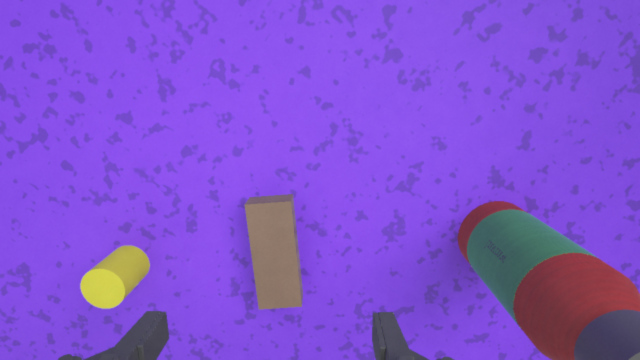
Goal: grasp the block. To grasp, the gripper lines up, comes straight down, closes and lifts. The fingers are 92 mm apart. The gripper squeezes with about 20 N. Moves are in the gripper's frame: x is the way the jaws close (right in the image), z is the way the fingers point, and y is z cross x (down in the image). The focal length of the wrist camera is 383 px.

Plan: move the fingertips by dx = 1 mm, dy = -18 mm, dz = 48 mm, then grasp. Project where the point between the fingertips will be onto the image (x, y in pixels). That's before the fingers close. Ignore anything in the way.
(283, 245)

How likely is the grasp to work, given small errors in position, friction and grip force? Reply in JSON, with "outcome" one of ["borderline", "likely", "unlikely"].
{"outcome": "likely"}

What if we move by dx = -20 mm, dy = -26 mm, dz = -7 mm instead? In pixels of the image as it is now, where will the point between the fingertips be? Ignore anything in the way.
(216, 279)

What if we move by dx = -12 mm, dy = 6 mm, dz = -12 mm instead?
(237, 355)
